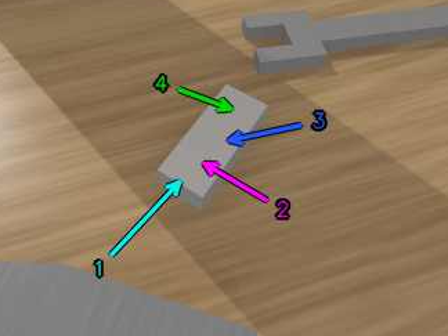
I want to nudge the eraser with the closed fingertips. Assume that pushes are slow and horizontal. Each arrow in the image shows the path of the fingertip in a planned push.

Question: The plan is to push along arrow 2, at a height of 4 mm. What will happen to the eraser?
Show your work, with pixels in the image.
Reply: The push goes from [266, 200] to [204, 163].
In the image, it goes mostly left.
The center of mass is at [214, 143].
The push's line passes below the center of mass.
Pushing left, below the center of mass, turns it clockwise.
Answer: It slides, and turns clockwise by about 30° (seen from above).
